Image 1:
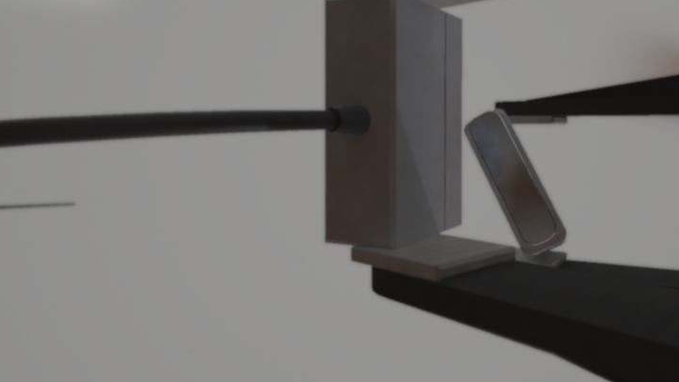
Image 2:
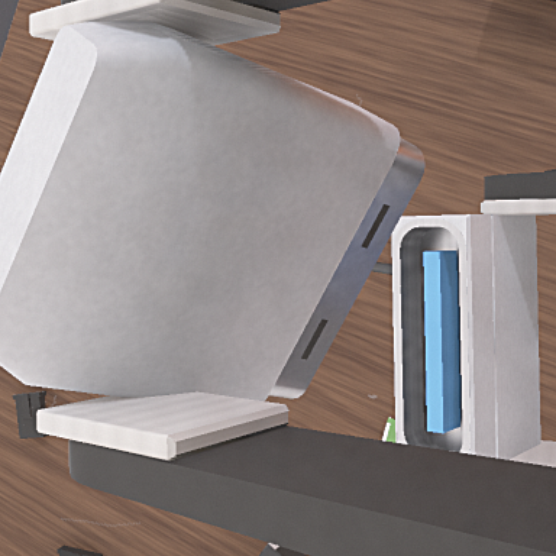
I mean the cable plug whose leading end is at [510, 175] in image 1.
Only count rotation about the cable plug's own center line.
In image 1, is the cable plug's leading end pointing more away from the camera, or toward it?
toward

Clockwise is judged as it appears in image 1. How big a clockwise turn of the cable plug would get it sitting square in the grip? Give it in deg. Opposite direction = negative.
28
